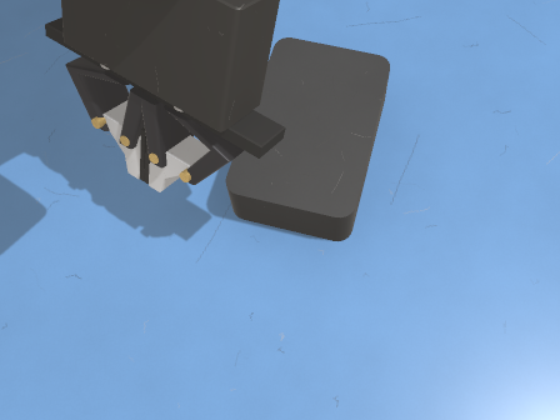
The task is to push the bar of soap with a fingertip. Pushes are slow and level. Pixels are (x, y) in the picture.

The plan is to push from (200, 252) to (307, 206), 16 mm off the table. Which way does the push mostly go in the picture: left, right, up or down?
right

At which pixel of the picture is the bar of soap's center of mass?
(312, 135)

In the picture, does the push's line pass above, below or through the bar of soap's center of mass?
Below it

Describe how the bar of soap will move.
It slides, and turns counterclockwise by about 15° (seen from above).
